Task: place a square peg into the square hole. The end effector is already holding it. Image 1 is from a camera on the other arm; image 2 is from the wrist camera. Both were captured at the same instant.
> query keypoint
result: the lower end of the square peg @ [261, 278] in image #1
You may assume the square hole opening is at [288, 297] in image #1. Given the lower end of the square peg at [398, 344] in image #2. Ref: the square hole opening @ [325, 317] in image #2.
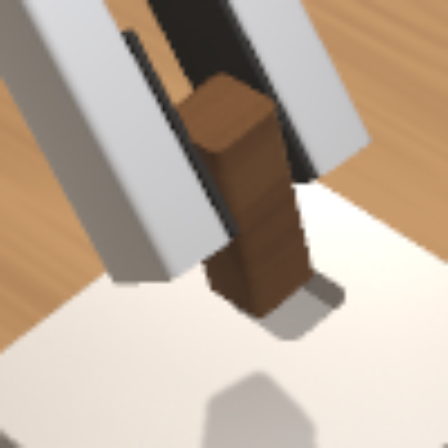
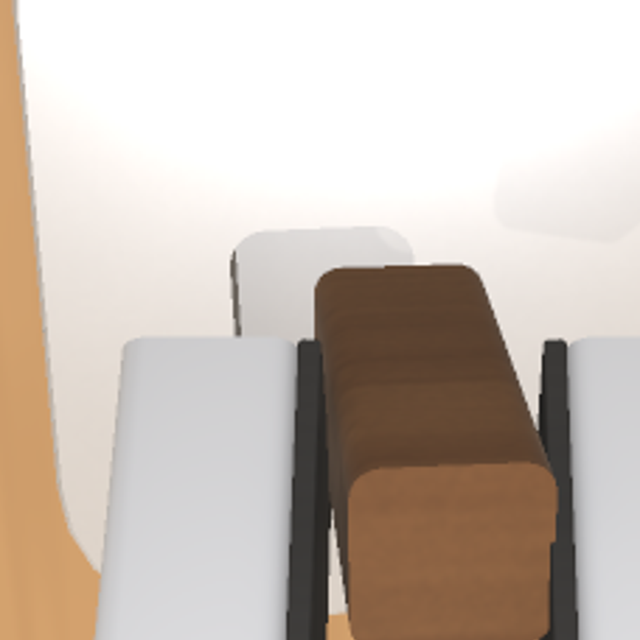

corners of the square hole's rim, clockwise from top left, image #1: [222, 300], [285, 250], [353, 294], [290, 346]
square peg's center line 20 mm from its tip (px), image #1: [234, 176]

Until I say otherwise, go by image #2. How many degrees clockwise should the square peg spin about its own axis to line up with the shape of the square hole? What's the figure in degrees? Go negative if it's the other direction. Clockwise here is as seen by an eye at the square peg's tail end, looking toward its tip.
-2
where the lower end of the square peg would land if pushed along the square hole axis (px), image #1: [262, 318]

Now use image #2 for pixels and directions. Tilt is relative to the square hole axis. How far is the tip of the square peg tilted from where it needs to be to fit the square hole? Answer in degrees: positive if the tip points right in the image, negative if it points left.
-5°

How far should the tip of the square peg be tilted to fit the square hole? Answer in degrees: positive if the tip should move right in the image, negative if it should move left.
+5°

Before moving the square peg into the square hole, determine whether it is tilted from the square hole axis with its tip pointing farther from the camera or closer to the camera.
closer

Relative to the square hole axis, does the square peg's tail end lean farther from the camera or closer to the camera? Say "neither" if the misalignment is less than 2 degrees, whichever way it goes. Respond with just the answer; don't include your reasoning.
farther
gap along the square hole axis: 8.2 mm
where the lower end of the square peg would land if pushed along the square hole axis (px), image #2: [398, 313]
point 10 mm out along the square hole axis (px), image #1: [286, 249]

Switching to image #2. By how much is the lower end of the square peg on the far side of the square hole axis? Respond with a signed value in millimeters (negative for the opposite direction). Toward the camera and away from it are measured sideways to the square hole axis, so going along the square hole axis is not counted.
-0.5
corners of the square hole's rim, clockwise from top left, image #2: [227, 232], [412, 224], [420, 400], [239, 408]
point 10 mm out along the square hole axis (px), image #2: [321, 355]

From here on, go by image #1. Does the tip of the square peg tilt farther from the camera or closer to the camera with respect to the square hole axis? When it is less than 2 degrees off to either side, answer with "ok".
ok

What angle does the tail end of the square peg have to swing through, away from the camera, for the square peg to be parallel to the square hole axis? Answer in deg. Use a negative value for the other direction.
-1
